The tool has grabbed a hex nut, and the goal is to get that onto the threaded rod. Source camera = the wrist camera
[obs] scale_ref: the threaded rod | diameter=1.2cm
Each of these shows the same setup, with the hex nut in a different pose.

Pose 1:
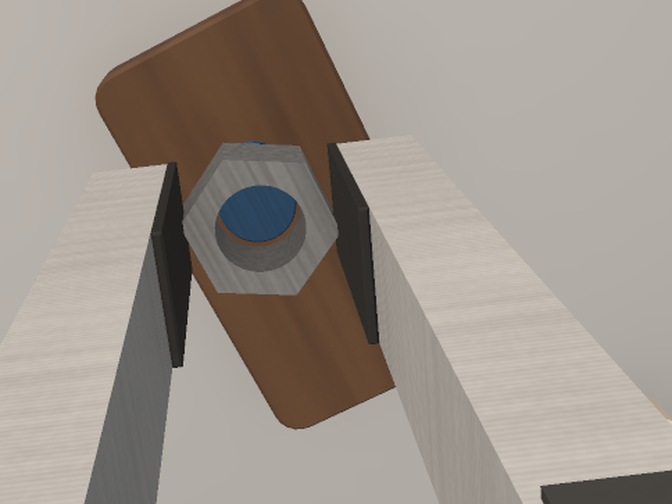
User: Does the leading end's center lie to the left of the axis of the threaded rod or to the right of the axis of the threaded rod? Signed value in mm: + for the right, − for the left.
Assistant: 0.0
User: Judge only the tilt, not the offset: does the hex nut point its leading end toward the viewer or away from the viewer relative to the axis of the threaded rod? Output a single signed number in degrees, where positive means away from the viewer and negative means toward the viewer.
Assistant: 0
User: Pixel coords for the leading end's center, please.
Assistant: (258, 206)
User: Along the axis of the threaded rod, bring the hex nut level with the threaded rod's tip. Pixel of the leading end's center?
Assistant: (258, 206)

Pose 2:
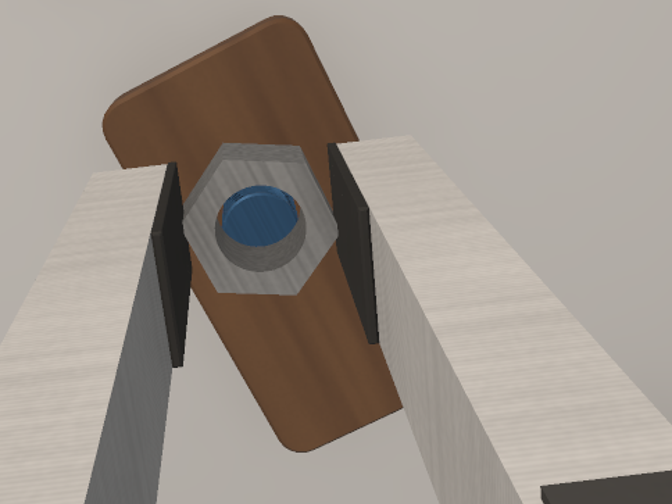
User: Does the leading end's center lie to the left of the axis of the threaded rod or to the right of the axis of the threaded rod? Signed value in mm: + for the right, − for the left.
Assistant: -0.1
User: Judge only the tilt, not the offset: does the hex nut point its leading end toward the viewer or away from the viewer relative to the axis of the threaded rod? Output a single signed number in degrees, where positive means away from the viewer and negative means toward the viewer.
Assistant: -2
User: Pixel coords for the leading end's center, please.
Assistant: (258, 206)
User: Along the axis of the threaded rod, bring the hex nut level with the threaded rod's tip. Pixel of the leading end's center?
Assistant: (257, 204)

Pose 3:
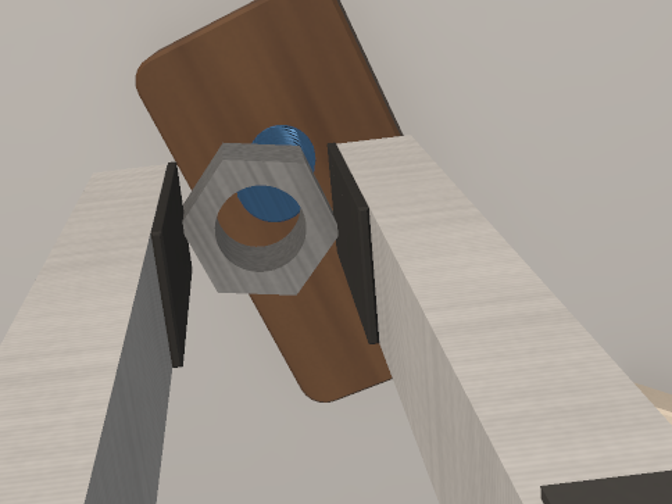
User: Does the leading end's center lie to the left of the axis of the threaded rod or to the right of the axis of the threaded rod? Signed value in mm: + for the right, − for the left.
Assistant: -1.4
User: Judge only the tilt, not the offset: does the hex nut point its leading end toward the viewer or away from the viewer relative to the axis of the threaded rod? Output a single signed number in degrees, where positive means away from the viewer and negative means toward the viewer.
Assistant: 4
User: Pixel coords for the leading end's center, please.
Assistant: (258, 206)
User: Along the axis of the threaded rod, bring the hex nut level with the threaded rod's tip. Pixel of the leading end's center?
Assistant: (263, 190)
